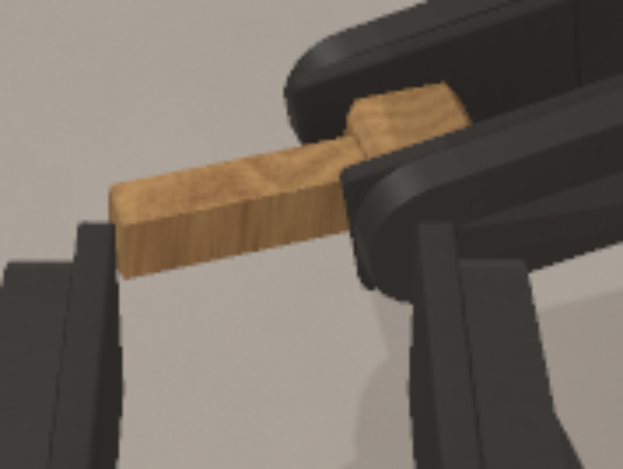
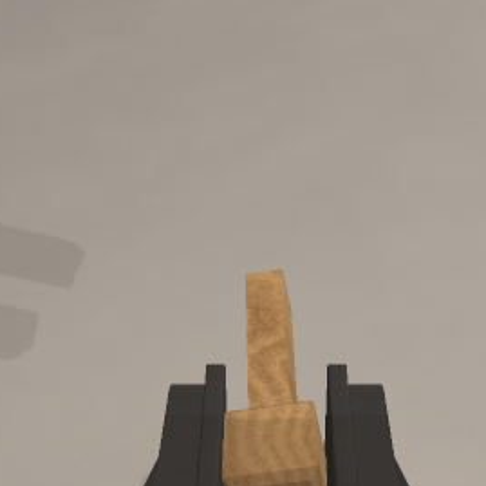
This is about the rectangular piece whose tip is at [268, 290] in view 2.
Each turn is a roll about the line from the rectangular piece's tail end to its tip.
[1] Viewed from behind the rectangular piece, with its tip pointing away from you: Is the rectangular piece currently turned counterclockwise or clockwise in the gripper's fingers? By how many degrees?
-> counterclockwise, 10°
